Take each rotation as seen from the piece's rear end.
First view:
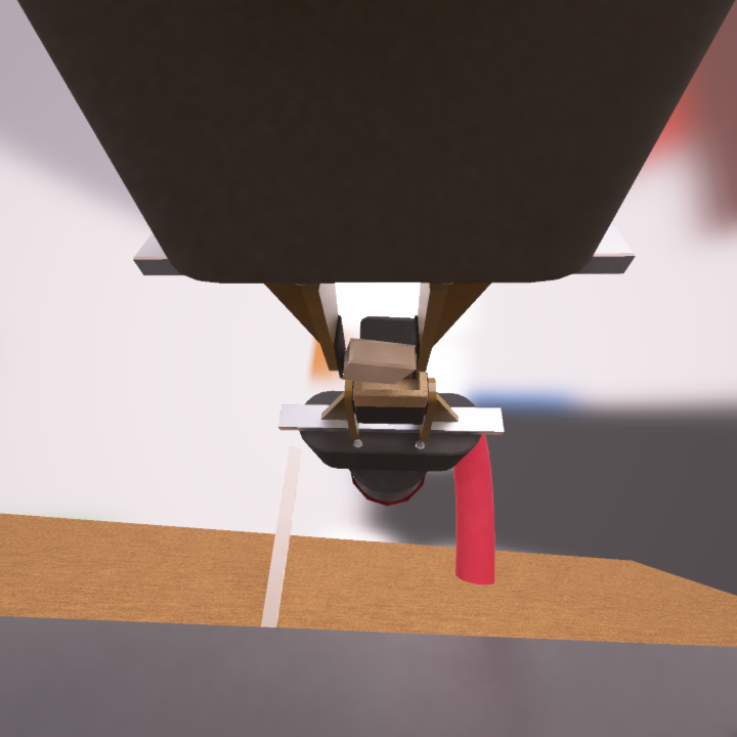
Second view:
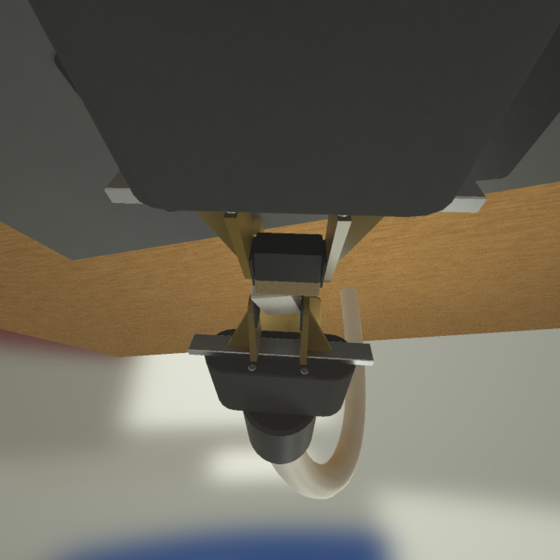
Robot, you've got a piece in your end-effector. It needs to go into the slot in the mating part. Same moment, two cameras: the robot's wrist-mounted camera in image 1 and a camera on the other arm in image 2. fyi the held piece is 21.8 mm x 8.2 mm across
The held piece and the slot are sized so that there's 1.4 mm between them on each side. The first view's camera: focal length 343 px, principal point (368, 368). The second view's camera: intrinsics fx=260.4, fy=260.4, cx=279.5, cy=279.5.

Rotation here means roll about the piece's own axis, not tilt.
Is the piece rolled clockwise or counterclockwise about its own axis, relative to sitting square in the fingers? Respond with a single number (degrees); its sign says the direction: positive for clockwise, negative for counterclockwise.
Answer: 2.7

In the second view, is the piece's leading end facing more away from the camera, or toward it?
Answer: Toward
